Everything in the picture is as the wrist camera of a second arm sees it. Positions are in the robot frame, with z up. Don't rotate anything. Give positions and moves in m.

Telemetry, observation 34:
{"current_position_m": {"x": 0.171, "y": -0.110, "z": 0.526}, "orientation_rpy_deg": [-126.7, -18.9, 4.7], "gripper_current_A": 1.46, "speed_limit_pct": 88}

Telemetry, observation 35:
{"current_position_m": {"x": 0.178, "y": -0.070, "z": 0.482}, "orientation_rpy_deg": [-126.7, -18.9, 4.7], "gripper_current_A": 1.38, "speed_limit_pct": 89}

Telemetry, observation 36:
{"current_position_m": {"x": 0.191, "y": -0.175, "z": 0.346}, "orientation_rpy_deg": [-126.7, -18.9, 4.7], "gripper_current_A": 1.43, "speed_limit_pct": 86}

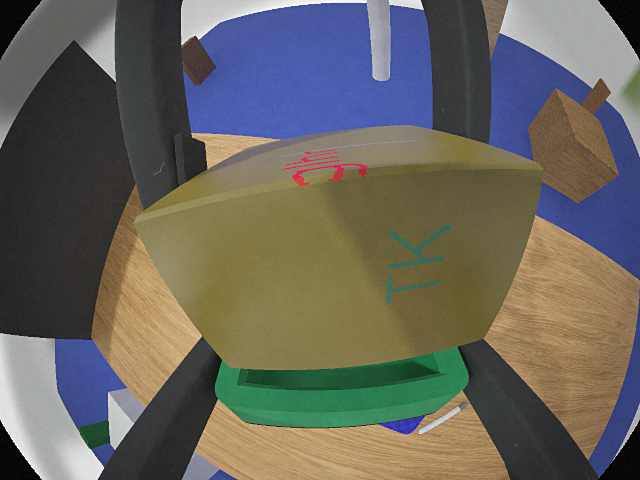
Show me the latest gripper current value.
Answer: 1.43 A

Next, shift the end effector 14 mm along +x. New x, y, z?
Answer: {"x": 0.205, "y": -0.175, "z": 0.346}

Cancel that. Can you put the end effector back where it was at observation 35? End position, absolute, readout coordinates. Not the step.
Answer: {"x": 0.178, "y": -0.070, "z": 0.482}
